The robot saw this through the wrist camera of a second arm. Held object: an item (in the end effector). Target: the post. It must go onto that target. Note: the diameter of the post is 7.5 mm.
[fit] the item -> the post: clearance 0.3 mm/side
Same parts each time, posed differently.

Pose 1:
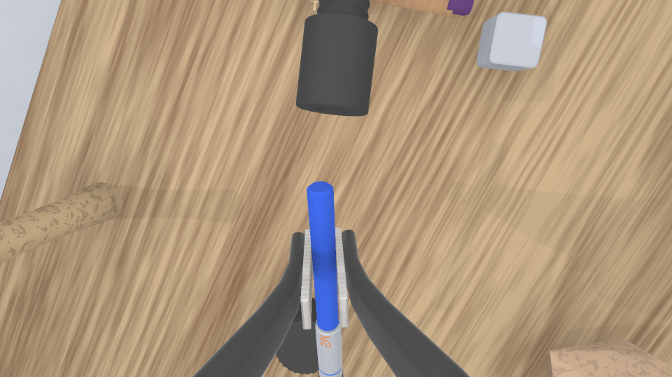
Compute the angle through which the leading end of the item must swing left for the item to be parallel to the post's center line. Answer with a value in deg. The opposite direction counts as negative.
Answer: -9
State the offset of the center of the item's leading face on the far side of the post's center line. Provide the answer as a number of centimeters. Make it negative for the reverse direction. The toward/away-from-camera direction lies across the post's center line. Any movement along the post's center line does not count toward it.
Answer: -0.05
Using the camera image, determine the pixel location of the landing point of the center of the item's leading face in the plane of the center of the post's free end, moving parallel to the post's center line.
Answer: (334, 186)

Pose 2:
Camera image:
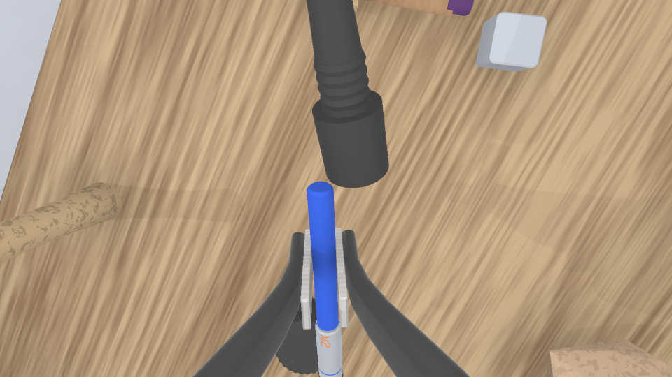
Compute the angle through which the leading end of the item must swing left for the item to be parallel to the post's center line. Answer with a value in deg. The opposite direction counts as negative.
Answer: 8
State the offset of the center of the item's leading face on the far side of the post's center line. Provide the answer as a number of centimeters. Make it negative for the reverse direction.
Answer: 0.54
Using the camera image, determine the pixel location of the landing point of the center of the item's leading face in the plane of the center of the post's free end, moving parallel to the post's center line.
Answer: (357, 175)

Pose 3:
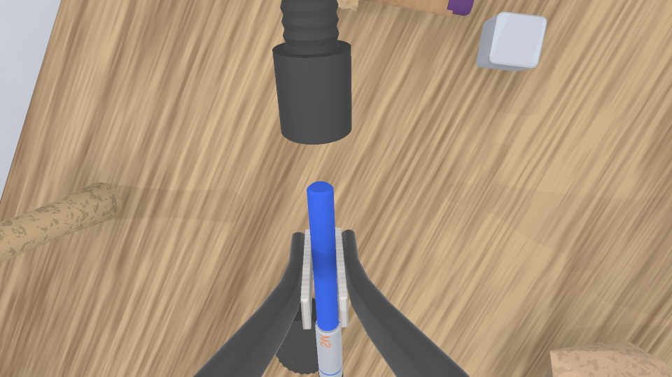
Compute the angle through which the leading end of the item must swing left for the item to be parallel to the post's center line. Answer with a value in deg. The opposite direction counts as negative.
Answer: 0
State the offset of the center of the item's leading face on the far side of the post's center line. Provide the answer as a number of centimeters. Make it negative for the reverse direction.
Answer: 0.00
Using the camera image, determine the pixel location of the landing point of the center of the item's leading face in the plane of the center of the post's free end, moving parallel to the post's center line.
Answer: (319, 186)

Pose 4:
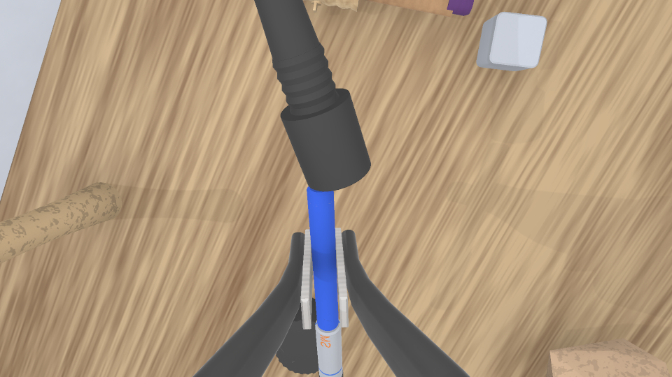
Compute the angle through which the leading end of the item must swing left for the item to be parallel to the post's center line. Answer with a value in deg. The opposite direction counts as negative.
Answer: 16
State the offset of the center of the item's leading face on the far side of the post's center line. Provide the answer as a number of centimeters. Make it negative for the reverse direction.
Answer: -0.06
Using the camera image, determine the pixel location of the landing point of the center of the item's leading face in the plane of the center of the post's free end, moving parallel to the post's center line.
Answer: (339, 187)

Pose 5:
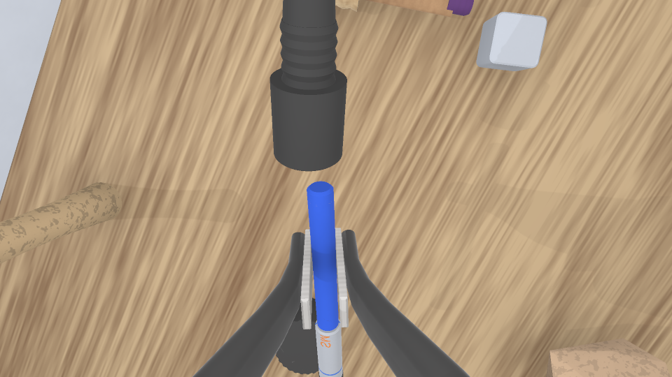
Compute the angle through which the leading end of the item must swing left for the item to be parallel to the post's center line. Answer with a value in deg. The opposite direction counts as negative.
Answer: -4
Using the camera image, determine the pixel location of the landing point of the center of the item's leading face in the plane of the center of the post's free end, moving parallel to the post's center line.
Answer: (310, 187)

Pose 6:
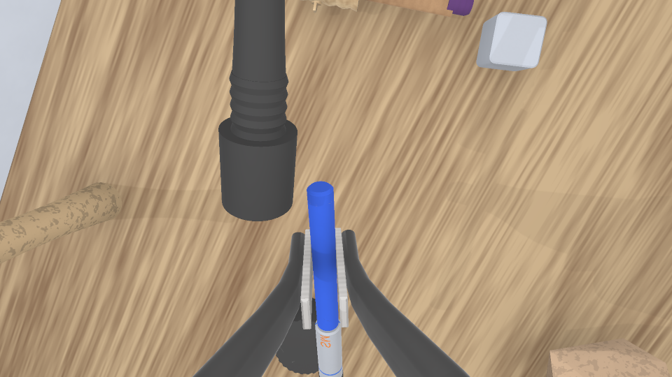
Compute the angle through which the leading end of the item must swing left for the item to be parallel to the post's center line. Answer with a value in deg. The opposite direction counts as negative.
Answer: -8
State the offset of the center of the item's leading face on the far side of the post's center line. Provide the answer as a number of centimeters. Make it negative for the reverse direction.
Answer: -0.62
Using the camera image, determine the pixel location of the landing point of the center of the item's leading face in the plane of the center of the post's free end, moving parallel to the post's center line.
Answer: (258, 205)

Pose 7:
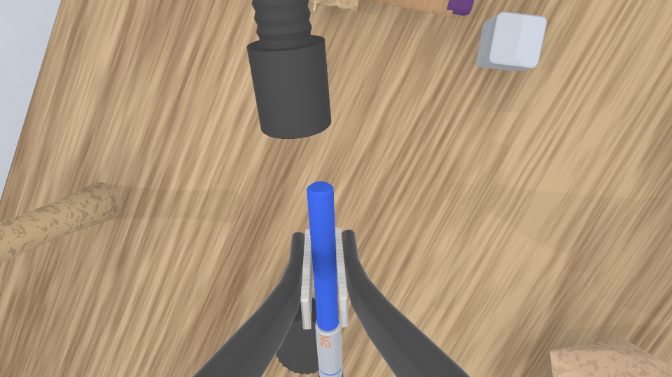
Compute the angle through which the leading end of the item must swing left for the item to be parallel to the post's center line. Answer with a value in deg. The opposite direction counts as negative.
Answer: 2
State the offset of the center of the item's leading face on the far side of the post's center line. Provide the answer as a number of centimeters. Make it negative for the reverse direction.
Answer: 0.13
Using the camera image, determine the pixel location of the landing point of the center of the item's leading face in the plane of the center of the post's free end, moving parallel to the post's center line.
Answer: (301, 185)
